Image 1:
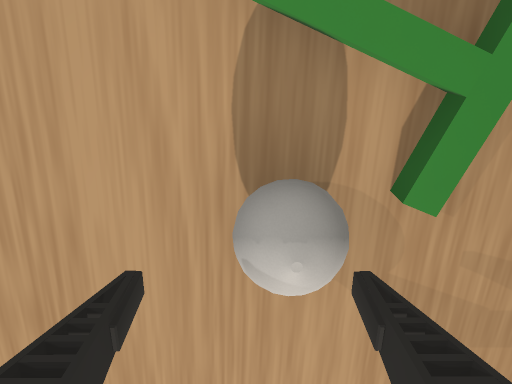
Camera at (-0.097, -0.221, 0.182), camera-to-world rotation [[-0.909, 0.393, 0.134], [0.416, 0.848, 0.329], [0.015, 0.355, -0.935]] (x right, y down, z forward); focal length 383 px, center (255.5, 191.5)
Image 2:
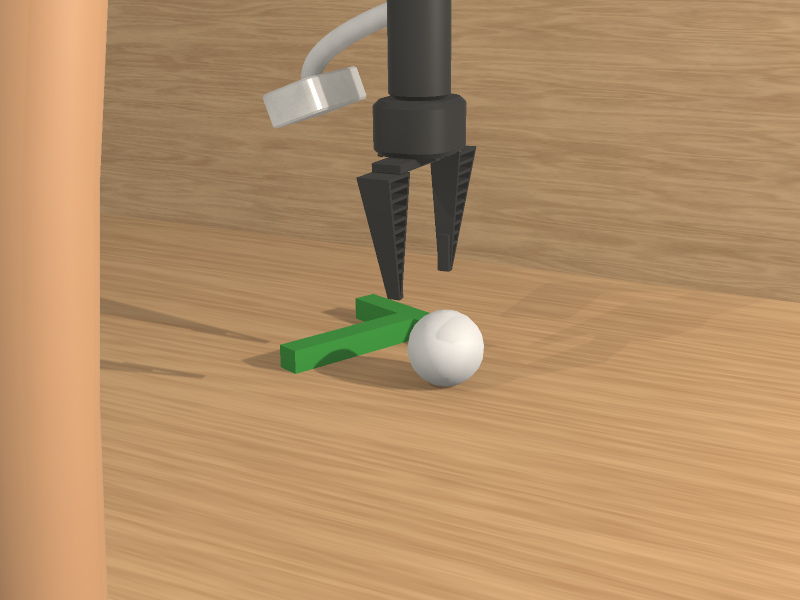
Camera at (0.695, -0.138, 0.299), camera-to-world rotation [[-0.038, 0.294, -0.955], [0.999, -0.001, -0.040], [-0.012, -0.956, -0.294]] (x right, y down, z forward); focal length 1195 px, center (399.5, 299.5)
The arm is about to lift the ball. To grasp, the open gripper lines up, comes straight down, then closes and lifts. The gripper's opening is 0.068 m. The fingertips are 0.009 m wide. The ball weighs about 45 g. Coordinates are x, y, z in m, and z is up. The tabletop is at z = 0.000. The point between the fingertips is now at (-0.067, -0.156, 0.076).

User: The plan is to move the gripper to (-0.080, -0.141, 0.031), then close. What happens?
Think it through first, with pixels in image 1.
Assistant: Open fingertips: (213, 237) and (366, 238)
Their height above the table: 0.031 m
Way in: clear.
The fingers overlap it by 0.022 m from their tips.
Width at the pads: 0.050 m
Once gripped, the pads press on it about 10° from head-on.
Weight: about 45 g
Center of mass: (290, 236), 0.002 m horizontally from the middle of where it's gripped
The pads can hold that.
Answer: It's held firmly, and lifts cleanly.

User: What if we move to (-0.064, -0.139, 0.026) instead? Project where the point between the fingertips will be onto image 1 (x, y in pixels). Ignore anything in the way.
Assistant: (257, 249)

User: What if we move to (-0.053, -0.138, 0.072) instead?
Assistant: (233, 328)
